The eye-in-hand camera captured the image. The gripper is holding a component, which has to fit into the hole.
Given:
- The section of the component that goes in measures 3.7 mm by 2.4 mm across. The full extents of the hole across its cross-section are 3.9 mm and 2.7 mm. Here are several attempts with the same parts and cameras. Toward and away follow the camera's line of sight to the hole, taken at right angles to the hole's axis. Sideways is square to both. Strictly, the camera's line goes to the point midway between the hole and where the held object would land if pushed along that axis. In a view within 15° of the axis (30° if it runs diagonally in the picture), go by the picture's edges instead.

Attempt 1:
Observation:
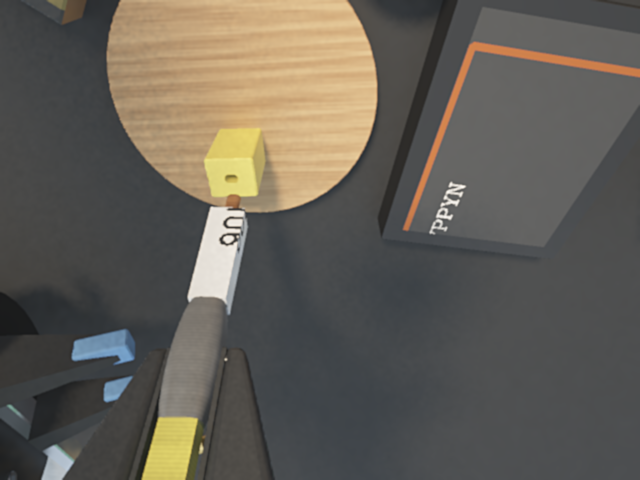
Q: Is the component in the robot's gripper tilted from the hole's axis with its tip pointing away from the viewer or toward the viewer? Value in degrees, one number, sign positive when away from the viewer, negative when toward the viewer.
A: -6.8

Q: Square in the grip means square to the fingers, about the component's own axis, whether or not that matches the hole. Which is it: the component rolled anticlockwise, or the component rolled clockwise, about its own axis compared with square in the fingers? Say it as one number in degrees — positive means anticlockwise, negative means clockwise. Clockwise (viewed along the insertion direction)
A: -3.5

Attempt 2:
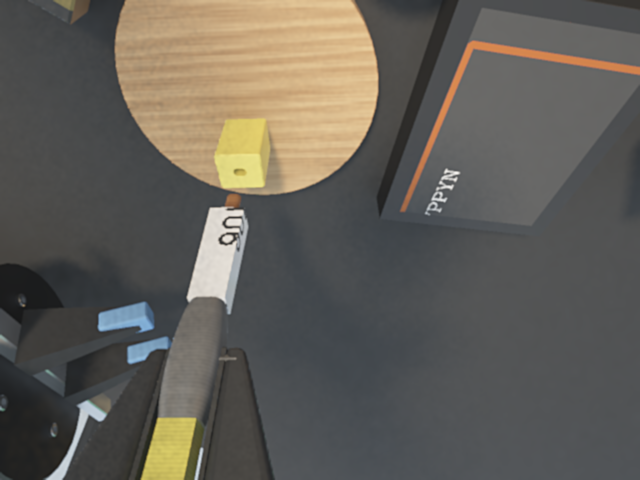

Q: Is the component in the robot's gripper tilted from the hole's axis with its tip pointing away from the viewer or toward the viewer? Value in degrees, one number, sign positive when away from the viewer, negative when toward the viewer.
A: 0.0

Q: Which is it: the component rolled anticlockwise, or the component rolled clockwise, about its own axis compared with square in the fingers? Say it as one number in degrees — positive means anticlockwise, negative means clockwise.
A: 0.0
